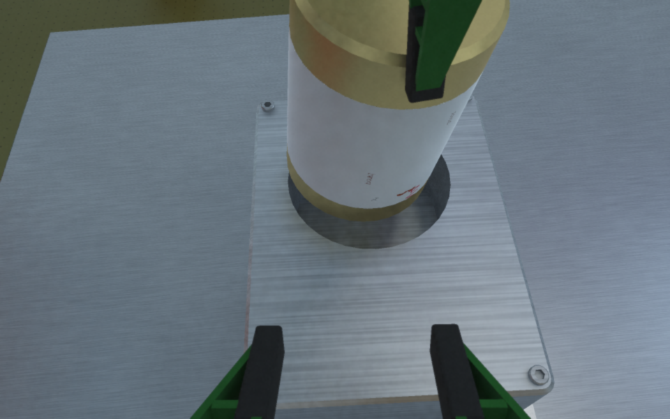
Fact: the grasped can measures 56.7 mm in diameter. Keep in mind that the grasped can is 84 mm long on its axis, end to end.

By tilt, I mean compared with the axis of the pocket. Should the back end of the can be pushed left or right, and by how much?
Left, 7°
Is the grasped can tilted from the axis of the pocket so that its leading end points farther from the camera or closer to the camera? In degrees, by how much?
5 degrees farther
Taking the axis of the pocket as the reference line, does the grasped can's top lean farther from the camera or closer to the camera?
closer
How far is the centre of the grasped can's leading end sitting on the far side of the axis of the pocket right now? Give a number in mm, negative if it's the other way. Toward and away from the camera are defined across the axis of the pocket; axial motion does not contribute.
+5
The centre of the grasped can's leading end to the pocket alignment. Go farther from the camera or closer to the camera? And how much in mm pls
5 mm closer
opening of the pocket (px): [368, 177]
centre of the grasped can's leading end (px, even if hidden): [357, 160]
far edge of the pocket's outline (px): [370, 117]
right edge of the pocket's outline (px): [450, 180]
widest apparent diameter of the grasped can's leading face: 131 px
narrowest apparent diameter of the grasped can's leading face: 109 px
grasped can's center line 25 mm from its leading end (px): [367, 121]
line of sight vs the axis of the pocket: 36 degrees
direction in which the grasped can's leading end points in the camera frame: [-0.10, 0.46, 0.88]
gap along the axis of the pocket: 4 mm
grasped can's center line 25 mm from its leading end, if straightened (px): [358, 116]
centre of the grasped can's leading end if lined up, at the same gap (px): [369, 171]
